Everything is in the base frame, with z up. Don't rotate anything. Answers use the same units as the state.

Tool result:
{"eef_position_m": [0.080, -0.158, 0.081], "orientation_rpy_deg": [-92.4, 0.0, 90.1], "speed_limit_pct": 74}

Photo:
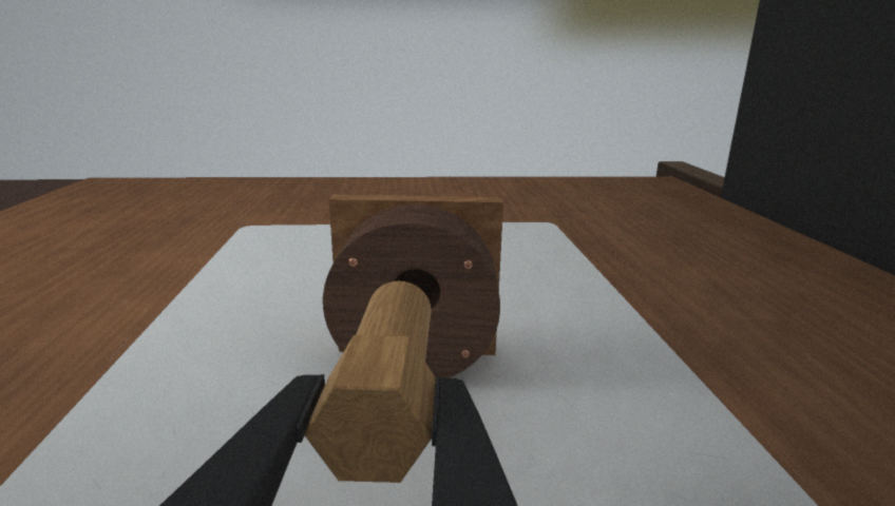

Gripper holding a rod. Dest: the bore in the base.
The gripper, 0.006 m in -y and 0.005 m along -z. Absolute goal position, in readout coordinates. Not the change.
[0.080, -0.164, 0.076]

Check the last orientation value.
[-92.4, 0.0, 90.1]
